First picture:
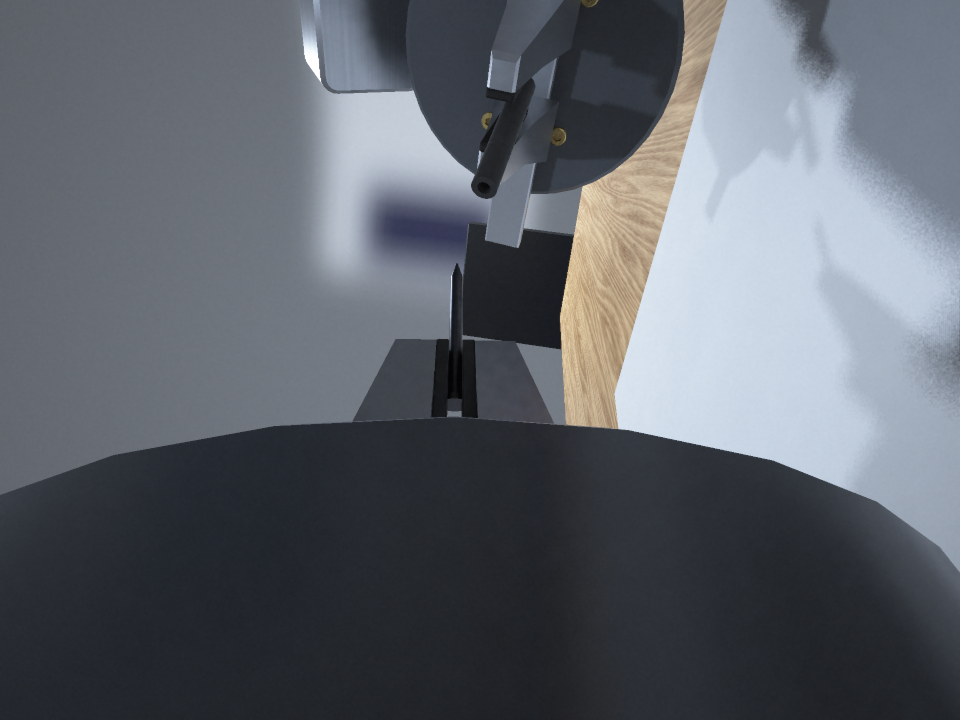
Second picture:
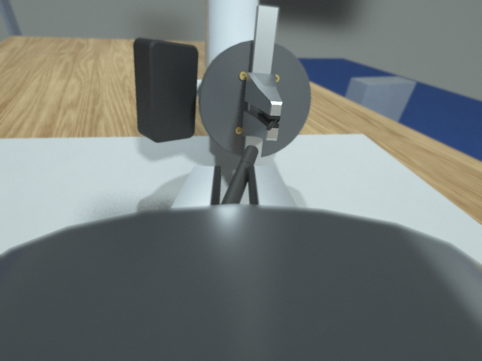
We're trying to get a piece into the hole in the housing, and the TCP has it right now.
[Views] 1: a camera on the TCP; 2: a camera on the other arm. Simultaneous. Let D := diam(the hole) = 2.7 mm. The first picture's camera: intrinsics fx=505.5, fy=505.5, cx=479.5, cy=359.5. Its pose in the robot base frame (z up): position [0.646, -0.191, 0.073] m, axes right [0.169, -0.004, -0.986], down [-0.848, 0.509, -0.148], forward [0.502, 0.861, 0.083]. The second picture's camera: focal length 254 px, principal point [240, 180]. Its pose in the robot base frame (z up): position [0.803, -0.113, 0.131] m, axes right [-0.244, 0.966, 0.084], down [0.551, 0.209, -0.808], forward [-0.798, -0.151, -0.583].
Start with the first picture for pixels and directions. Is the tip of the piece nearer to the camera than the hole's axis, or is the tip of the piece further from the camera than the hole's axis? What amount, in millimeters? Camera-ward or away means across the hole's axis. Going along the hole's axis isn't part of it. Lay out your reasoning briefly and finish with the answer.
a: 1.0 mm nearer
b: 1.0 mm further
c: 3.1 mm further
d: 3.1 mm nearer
The first picture: tip at [457, 263], hole at [483, 188]
The second picture: tip at [267, 129], hole at [251, 150]
Let g be the gap along the axis, d the offset away from the first picture's camera, and s the offset to the right in the first picture
s ≈ 0.5 mm
In the first picture it looks 13.6 mm out along the axis: 0.68 g + 0.73 d = 13.6
In the second picture it looks 2.9 mm across the axis (right is positive): 0.87 d + 0.49 s = 2.9
Solving: g = 16.7 mm, d = 3.1 mm
Final answer: c
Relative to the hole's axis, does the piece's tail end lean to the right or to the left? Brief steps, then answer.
Tip at [457, 263]
20 mm back along its center line: [455, 361]
If it were straight, that would be at [420, 356]
The difference has a component of 33.7 px to the right
At about 6.34 px/mm, that's 33.7 / 6.34 = 5.3 mm
Its tail end leans asin(5.3 / 20) = 15° that way, so its tip points to the left
Final answer: Right
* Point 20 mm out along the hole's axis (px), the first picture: [453, 266]
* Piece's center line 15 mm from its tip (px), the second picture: [272, 123]
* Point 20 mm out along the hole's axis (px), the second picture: [262, 125]
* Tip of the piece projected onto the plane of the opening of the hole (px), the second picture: [260, 151]
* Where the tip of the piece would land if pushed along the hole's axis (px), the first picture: [481, 200]
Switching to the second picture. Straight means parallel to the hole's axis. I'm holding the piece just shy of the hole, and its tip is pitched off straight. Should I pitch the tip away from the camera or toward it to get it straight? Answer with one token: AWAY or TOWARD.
AWAY
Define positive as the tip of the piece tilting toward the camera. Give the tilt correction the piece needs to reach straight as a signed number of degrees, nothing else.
-15
